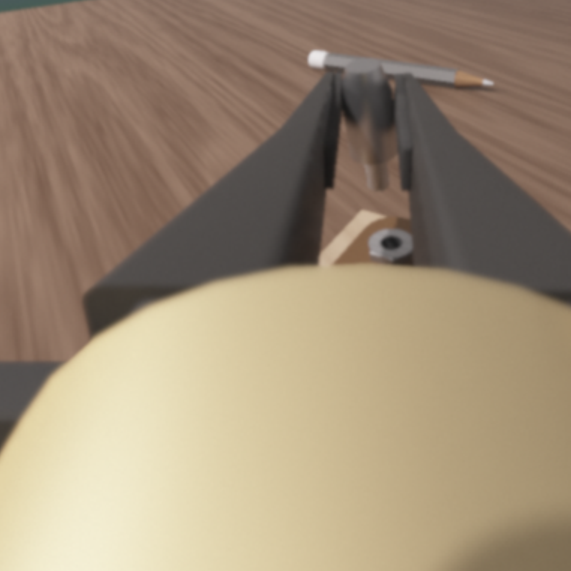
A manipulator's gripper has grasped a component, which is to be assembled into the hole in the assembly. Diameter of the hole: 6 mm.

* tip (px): (379, 187)
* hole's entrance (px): (391, 242)
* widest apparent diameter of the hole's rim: 23 px
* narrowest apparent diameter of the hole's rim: 14 px
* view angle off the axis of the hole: 53 deg
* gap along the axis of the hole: 15.9 mm
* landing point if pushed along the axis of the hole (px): (381, 240)
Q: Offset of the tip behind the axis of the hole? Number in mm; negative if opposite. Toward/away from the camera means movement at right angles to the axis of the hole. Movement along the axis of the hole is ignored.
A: 1.1
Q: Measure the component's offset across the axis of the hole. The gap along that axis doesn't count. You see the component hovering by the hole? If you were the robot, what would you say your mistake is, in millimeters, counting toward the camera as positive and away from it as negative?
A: -1.1 mm
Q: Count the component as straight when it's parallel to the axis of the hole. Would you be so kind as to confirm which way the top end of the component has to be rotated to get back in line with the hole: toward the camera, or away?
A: Away
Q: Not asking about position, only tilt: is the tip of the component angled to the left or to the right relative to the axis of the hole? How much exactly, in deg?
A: right, 4 deg
